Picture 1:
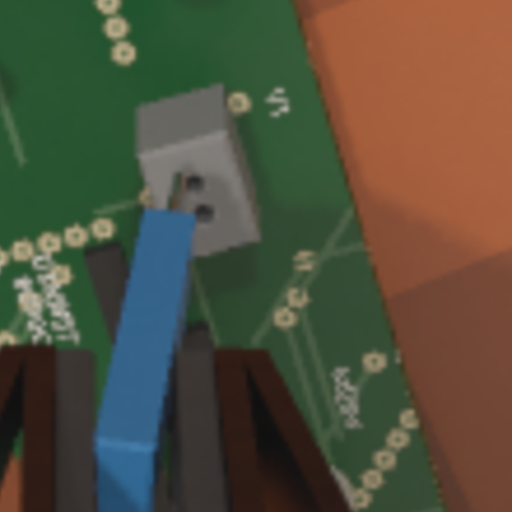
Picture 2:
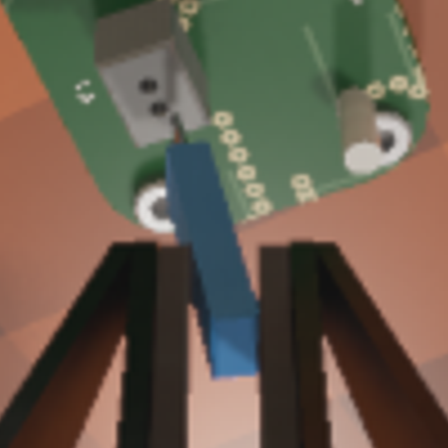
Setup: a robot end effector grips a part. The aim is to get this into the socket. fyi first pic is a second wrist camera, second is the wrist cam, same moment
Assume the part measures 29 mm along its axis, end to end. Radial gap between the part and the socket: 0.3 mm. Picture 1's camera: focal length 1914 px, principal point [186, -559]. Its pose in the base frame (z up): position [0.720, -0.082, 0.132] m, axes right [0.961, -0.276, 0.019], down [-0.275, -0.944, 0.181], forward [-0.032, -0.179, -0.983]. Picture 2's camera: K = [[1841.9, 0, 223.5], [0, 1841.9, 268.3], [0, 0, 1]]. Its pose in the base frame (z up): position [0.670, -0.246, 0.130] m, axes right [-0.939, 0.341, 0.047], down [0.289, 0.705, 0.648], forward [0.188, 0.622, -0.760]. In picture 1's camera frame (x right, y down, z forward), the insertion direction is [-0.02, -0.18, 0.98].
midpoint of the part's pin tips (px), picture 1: [177, 194]
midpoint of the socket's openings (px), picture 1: [199, 200]
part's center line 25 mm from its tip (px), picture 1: [130, 442]
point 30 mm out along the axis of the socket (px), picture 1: [212, 492]
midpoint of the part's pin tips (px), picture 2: [175, 130]
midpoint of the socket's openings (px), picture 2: [153, 97]
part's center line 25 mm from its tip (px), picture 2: [227, 315]
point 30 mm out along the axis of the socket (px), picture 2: [161, 337]
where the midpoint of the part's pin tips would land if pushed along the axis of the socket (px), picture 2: [174, 114]
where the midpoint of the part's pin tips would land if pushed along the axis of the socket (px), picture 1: [177, 176]
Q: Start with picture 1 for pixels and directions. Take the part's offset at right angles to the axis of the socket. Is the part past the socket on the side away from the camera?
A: No
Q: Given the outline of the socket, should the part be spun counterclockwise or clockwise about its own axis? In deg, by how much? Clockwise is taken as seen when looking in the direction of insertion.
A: counterclockwise, 20 degrees
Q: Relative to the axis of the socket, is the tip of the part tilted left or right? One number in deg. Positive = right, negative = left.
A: 7
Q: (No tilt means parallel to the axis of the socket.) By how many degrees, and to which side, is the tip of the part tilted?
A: 7° to the right
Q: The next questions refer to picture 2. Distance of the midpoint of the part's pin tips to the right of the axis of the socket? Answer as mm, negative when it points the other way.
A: 1.7
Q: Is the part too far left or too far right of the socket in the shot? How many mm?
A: Right, 1.7 mm
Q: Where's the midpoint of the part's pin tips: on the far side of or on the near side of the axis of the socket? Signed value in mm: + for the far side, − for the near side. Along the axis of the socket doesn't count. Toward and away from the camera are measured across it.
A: 1.9
